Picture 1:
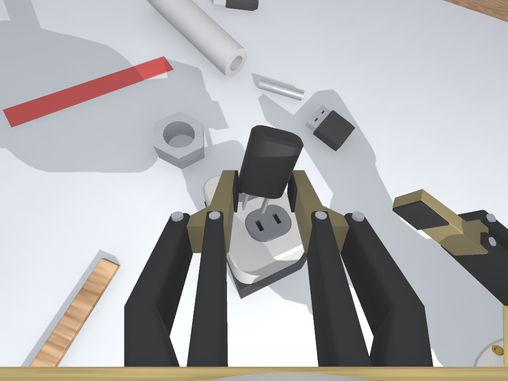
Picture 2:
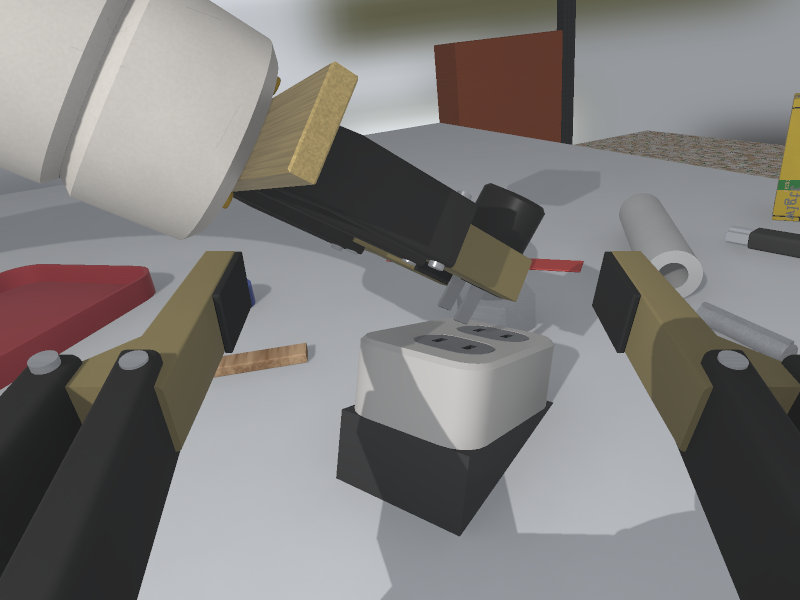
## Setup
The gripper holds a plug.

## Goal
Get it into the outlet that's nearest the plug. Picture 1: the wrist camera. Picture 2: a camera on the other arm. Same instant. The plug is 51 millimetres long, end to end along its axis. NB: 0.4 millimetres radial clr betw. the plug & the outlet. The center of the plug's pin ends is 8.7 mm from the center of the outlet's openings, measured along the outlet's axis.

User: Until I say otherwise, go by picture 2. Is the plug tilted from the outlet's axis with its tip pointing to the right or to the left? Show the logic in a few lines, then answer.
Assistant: Tip at (451, 314)
50 mm back along its center line: (514, 198)
If it were straight, that would be at (465, 184)
The difference has a component of 50.0 px to the right
At about 2.71 px/mm, that's 50.0 / 2.71 = 18.5 mm
Its tail end leans asin(18.5 / 50) = 22° that way, so its tip points to the left
Final answer: left
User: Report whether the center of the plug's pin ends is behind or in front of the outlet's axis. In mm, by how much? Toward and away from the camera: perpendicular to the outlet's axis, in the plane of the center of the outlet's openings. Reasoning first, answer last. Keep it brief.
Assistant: Picture 2: tip at (451, 314), outlet at (454, 343)
Picture 1: tip at (252, 208), outlet at (268, 222)
Let g be the gap along the axis, d the offset away from picture 2's camera, and s the offset to the right in picture 2
s ≈ -2.3 mm
In picture 2 it looks 10.9 mm out along the axis: 0.98 g + 0.22 d = 10.9
In picture 1 it looks -10.9 mm across the axis (right is positive): -0.9 d + 0.44 s = -10.9
Solving: g = 8.7 mm, d = 11.0 mm
Final answer: behind, 11.0 mm
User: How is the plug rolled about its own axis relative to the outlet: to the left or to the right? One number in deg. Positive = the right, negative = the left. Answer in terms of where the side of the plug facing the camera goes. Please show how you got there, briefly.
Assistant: Across its tip, its midline runs from (445, 312) to (457, 317)
Matched to the outlet, that would run from (447, 314) to (455, 315)
So it's rolled about 25° to the left
Final answer: -25
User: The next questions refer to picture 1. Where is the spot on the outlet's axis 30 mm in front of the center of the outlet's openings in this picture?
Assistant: (272, 195)
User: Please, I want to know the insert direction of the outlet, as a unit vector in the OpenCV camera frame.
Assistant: [-0.02, 0.60, 0.80]
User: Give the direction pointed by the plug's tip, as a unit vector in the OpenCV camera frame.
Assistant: [-0.26, 0.78, 0.57]
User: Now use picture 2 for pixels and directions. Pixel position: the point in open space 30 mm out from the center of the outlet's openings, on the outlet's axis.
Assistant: (463, 263)
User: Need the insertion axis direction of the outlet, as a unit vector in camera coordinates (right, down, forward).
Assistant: [-0.09, 0.98, 0.15]
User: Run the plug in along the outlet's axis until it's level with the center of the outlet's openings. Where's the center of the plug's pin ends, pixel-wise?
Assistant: (449, 336)
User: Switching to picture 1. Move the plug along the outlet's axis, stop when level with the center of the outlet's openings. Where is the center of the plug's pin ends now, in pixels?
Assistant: (252, 215)
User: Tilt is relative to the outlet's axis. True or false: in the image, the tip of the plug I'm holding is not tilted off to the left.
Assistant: False
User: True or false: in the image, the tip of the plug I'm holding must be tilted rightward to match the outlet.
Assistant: True
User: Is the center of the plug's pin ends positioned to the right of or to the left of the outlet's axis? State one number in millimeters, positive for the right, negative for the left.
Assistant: -10.7
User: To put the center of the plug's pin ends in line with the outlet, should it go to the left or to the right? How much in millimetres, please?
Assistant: right, 10.7 mm
